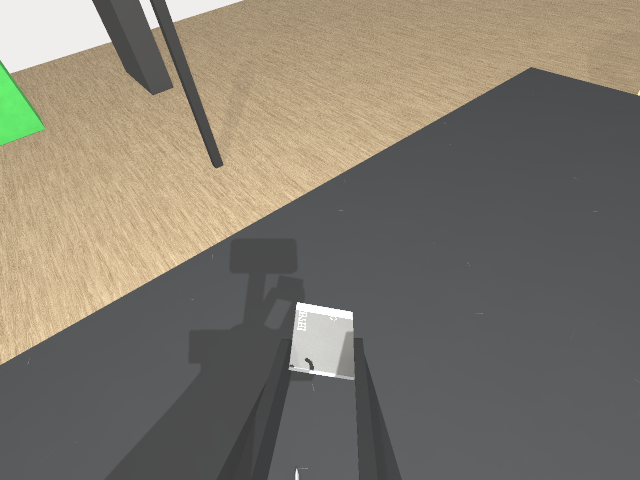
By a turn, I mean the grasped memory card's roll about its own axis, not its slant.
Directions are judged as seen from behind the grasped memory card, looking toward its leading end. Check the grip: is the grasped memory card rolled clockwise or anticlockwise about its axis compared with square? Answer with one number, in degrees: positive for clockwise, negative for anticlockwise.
16
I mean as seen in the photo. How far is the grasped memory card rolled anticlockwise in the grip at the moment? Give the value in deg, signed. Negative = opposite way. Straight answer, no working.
-16
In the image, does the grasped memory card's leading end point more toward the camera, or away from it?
away
